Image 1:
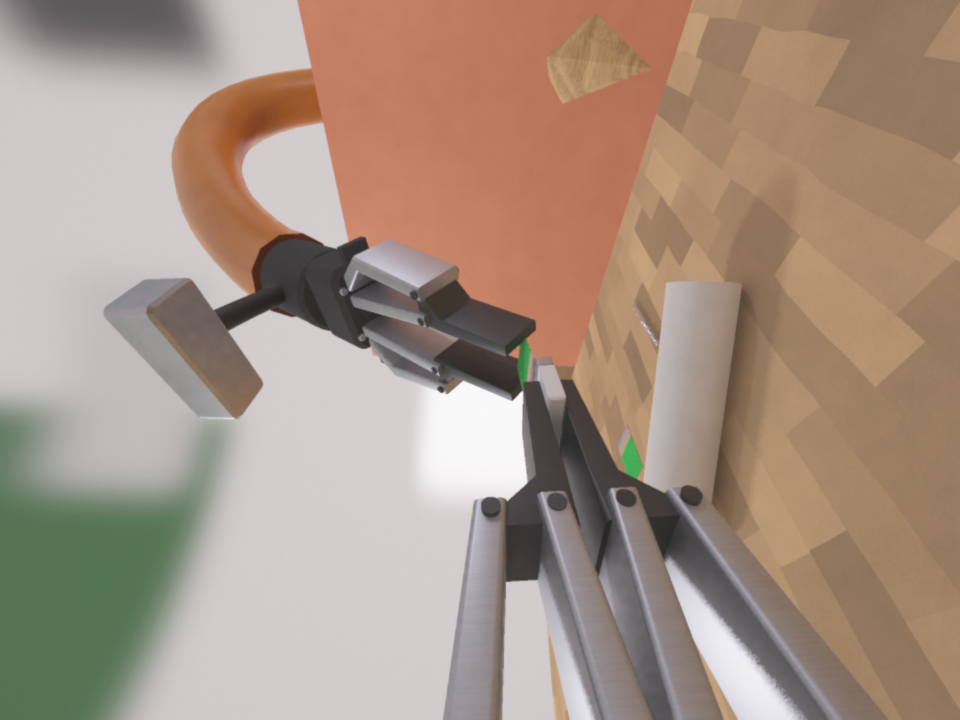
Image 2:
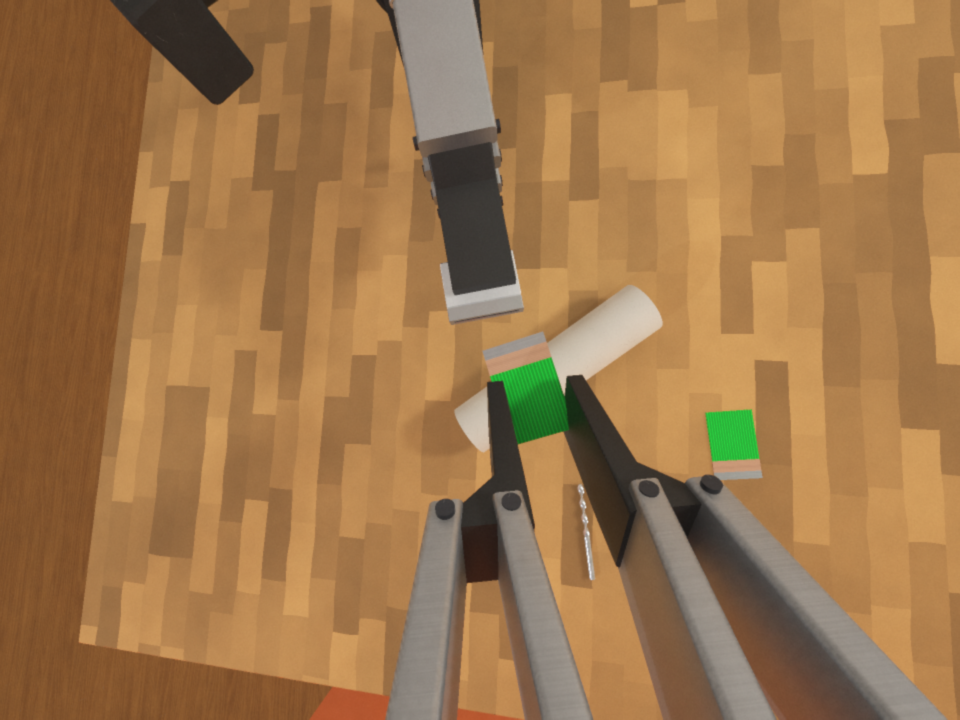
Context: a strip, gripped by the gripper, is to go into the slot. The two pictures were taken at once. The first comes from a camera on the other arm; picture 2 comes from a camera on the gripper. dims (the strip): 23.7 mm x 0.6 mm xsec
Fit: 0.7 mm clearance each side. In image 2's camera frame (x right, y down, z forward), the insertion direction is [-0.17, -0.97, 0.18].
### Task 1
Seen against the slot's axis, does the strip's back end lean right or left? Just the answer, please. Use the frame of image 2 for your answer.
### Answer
Right
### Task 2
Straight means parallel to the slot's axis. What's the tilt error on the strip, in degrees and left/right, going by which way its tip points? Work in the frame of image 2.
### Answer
6.4° left
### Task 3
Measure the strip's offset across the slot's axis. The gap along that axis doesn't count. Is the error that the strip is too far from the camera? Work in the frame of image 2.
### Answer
No
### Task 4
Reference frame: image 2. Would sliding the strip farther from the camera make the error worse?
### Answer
No
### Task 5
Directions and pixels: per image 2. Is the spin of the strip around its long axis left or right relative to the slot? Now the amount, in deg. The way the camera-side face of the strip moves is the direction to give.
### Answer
Left, 5.0 degrees
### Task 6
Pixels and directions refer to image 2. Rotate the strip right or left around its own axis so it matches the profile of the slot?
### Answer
Right
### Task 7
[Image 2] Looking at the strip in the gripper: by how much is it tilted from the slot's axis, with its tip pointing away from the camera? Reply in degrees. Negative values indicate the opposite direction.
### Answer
+0.9
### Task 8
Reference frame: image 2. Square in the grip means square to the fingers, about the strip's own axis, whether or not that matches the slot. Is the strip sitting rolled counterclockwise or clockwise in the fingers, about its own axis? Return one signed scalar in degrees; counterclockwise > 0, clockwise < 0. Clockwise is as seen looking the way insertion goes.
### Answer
+11.8
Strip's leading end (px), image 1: (532, 387)
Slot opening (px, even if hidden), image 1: (541, 388)
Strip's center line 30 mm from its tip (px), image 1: (521, 356)
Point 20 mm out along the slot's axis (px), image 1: (533, 360)
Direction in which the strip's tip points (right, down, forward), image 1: [0.05, 0.44, -0.90]
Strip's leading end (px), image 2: (512, 341)
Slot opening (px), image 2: (486, 316)
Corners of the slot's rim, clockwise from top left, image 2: (454, 321), (518, 309), (518, 311), (455, 323)
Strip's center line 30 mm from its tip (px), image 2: (536, 419)
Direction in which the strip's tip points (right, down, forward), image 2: [-0.28, -0.94, 0.20]
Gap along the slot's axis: 12 mm
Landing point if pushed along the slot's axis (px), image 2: (506, 311)
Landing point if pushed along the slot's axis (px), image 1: (536, 405)
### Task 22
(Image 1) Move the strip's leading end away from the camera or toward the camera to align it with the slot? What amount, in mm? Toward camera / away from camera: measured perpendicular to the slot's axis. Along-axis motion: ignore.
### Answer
Toward, 7 mm
